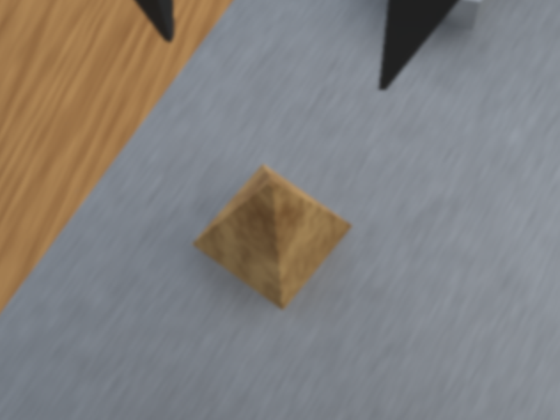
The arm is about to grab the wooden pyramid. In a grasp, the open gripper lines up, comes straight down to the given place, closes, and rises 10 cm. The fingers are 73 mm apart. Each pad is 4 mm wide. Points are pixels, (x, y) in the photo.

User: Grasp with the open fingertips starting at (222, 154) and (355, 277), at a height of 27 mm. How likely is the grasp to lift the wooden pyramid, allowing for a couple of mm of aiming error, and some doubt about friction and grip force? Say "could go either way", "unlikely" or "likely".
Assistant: could go either way
